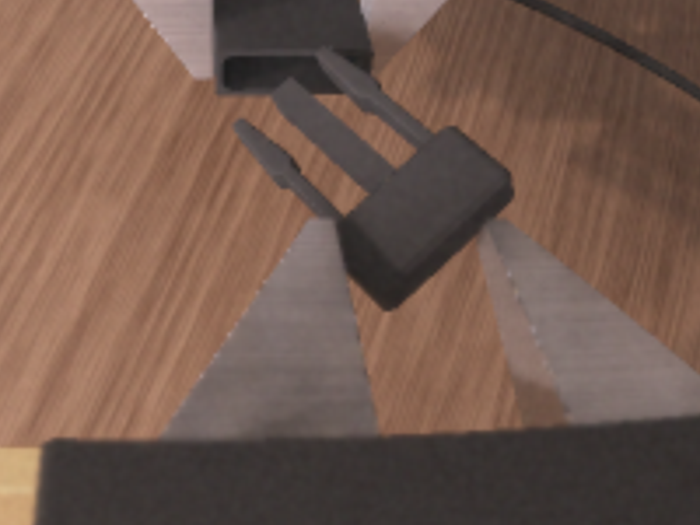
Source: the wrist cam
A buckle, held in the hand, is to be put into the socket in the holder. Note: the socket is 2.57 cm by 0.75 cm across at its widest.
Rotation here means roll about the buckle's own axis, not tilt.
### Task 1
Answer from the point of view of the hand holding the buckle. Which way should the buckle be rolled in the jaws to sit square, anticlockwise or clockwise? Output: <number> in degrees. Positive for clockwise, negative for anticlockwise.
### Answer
+27
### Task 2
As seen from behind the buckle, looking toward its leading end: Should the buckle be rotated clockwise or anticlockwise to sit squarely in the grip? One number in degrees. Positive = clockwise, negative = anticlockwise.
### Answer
+27
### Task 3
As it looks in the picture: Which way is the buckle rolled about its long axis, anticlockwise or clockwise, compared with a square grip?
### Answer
Anticlockwise
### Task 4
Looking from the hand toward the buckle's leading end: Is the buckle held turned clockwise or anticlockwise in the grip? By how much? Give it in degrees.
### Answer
27 degrees anticlockwise
